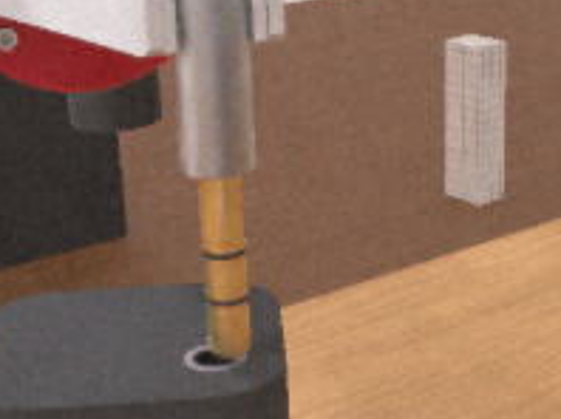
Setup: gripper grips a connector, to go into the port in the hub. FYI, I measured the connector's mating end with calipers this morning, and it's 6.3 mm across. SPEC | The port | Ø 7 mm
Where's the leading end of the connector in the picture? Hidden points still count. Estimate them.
(230, 352)
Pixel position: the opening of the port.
(215, 357)
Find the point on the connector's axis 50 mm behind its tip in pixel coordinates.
(208, 31)
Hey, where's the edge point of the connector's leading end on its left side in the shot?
(216, 353)
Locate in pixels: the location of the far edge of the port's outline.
(214, 348)
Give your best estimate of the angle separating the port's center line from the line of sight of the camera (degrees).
65°
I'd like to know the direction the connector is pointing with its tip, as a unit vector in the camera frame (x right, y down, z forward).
[0.06, 0.93, 0.37]
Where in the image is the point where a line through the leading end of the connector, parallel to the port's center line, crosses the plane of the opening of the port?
(231, 359)
